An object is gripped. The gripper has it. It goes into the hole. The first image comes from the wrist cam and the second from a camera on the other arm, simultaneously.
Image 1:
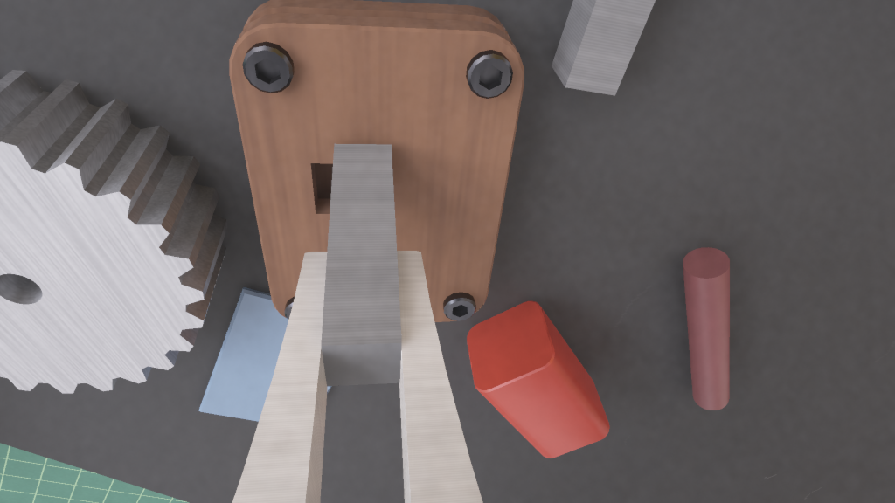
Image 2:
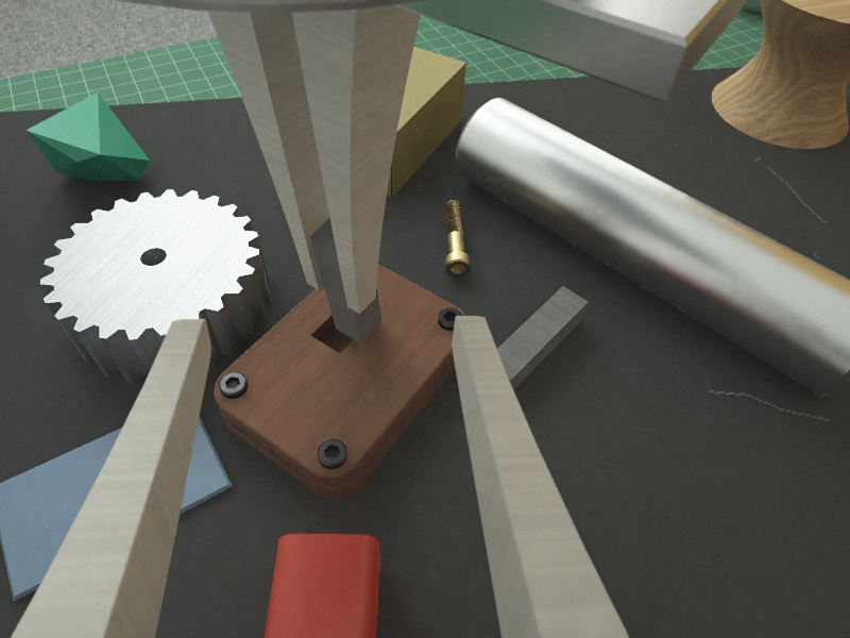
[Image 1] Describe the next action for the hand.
Swing the object's tail end 6.7 degrees closer to the camera, pivoting on its tip. Shift the object 2.9 mm left and 4.9 mm farther from the camera. Then slide it straight in.
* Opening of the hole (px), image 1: (343, 189)
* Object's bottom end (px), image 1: (363, 166)
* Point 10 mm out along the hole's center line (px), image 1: (341, 228)
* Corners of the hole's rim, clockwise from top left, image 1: (310, 163), (373, 163), (374, 213), (315, 213)
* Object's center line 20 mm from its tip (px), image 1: (363, 264)
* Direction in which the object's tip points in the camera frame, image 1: [-0.10, -0.73, 0.67]
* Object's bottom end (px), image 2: (358, 324)
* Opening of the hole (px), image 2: (337, 332)
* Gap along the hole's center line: 0.7 mm
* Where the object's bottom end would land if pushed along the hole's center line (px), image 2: (359, 326)
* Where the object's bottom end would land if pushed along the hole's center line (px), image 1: (363, 164)

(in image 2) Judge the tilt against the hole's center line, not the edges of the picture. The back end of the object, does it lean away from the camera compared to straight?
No
